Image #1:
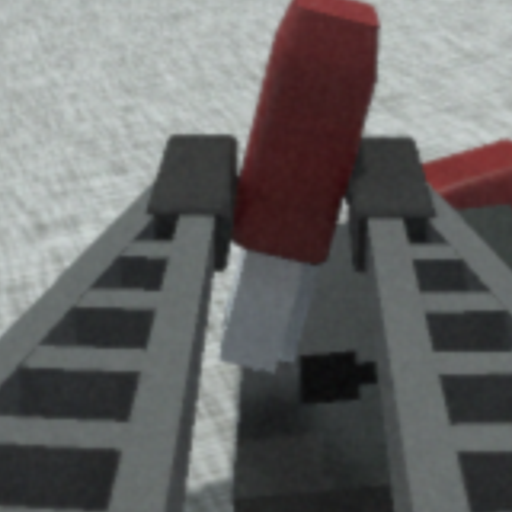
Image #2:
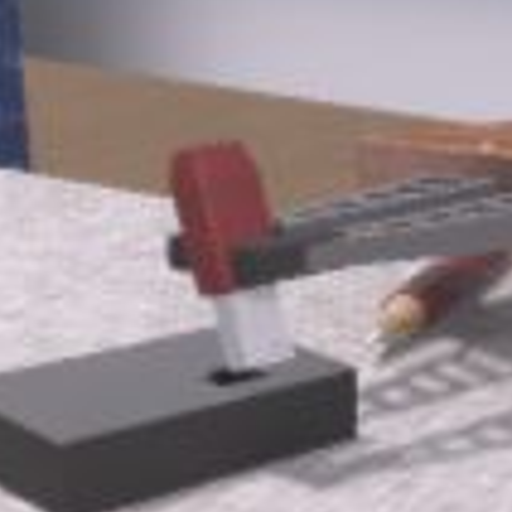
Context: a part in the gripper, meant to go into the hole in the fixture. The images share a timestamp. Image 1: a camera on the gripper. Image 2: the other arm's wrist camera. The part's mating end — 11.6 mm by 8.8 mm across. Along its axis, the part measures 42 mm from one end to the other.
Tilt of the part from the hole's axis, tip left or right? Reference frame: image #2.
right

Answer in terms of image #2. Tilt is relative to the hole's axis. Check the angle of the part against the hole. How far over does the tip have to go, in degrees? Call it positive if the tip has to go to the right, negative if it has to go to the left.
-13°

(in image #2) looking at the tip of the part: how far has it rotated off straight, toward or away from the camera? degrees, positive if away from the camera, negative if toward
-15°

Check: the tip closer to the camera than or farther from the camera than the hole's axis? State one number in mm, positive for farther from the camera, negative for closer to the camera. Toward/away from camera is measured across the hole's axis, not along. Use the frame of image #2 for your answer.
-7.4

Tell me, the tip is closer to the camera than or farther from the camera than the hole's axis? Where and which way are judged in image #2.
closer
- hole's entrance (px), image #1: [328, 377]
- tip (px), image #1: [247, 345]
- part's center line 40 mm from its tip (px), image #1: [331, 26]
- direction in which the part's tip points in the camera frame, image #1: [-0.25, 0.95, 0.20]
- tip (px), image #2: [262, 364]
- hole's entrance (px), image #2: [235, 376]
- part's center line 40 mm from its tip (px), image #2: [209, 160]
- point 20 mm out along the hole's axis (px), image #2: [232, 280]
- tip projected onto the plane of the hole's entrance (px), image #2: [262, 389]
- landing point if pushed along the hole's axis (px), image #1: [253, 382]

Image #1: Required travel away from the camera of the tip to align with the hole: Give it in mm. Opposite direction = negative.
-1.0

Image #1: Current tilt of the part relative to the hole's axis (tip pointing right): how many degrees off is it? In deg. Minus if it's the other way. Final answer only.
-20

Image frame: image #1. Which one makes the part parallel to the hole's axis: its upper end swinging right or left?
left
